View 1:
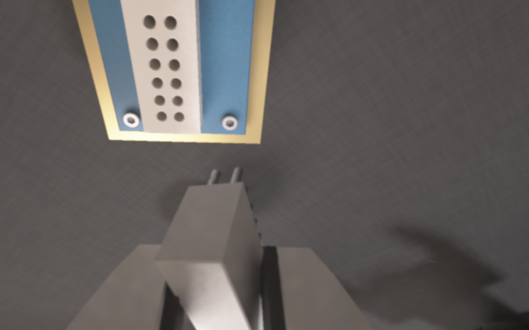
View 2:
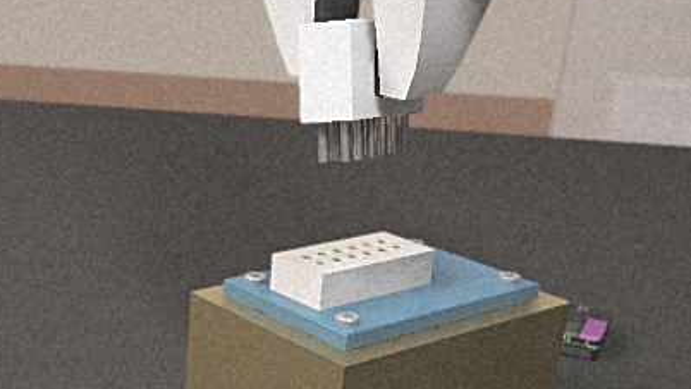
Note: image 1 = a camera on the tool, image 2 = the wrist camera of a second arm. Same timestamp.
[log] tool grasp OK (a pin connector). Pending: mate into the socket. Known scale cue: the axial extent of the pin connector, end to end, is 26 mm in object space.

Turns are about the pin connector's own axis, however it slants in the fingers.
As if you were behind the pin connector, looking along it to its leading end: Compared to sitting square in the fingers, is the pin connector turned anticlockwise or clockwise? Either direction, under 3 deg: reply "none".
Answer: Anticlockwise
